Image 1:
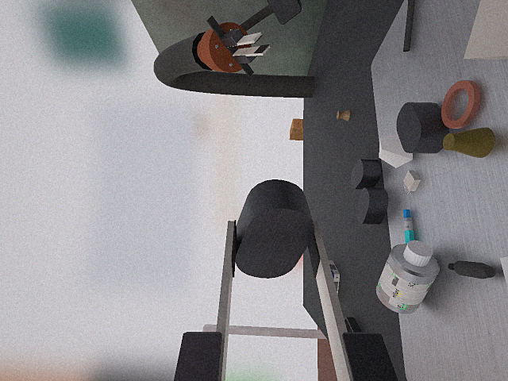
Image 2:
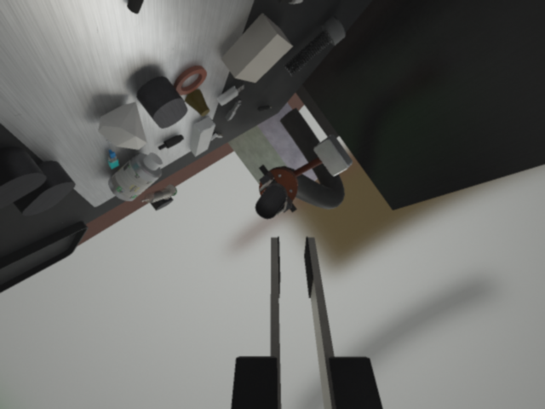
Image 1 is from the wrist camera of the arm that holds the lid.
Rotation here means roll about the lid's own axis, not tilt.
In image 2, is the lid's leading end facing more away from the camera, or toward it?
toward

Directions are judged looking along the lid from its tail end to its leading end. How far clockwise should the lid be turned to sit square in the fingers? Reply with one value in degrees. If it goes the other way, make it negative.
-17

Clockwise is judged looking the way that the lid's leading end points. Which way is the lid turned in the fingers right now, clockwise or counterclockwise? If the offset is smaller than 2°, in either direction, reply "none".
clockwise

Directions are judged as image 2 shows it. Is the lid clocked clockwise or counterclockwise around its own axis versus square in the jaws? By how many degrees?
counterclockwise, 17°
